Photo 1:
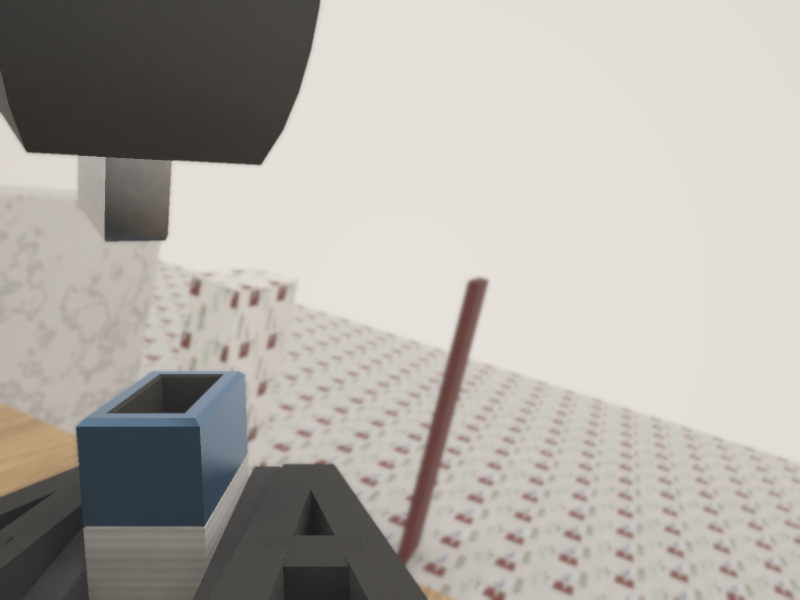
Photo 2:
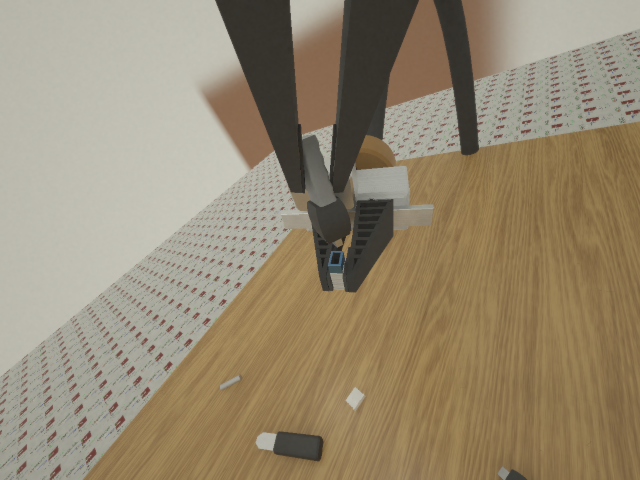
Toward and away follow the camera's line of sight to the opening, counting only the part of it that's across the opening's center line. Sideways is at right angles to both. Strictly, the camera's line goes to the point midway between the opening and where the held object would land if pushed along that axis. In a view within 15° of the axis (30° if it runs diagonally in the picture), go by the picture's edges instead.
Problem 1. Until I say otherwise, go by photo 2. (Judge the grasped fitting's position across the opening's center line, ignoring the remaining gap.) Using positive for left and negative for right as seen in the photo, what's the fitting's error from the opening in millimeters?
-3 mm
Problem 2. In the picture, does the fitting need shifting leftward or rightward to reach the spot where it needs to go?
It needs shifting leftward.
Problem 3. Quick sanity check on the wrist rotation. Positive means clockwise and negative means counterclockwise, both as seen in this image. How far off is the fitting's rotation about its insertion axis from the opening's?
-36°
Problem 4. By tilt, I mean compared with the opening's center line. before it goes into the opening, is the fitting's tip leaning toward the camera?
yes
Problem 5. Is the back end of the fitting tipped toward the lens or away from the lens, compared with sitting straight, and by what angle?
Away from the lens, 14°
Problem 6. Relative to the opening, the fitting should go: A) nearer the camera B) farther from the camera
B
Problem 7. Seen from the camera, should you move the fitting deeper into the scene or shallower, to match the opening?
Deeper
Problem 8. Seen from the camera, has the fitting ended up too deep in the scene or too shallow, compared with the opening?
Too shallow
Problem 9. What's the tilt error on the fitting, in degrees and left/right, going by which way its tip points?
6° right
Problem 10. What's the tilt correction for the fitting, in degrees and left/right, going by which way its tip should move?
6° left
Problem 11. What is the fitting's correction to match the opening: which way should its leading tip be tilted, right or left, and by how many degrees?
Left, 6 degrees
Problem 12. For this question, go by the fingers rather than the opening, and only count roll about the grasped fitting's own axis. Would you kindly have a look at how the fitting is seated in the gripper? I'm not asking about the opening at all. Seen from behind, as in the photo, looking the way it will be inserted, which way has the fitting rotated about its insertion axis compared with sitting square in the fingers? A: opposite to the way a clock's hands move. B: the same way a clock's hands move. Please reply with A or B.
A
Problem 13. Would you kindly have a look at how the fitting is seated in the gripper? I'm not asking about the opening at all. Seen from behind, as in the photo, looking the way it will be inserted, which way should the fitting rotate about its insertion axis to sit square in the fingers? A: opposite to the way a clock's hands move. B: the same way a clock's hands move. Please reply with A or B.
B
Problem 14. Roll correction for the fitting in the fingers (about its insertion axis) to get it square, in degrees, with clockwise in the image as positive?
19°
